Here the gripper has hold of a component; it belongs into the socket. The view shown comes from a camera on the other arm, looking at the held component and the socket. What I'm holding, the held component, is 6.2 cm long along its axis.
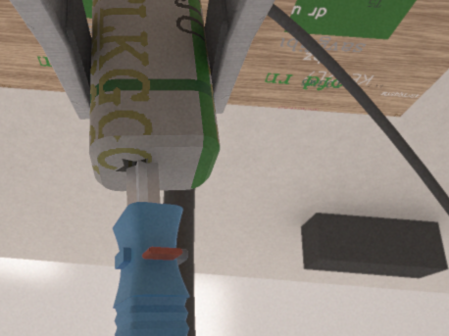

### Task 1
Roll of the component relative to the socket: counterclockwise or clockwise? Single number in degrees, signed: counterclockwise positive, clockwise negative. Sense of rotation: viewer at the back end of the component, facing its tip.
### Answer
-17
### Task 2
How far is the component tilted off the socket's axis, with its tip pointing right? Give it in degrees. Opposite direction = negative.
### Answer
0
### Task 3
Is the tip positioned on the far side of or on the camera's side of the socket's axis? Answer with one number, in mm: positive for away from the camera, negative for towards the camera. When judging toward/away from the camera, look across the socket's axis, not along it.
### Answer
-1.5
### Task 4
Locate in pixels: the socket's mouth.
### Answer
x=135, y=167
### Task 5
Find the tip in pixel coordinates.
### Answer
x=143, y=167
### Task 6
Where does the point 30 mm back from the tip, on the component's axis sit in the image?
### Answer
x=148, y=294
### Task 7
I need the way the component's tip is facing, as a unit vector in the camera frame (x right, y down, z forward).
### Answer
[-0.05, -0.93, 0.36]
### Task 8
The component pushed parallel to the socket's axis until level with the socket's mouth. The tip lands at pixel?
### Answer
x=143, y=164
